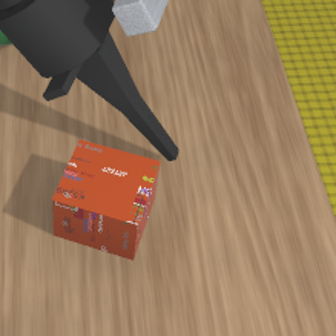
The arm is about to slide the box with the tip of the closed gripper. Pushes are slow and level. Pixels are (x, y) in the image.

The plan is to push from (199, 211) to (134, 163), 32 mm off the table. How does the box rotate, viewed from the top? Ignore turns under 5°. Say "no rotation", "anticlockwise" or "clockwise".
anticlockwise
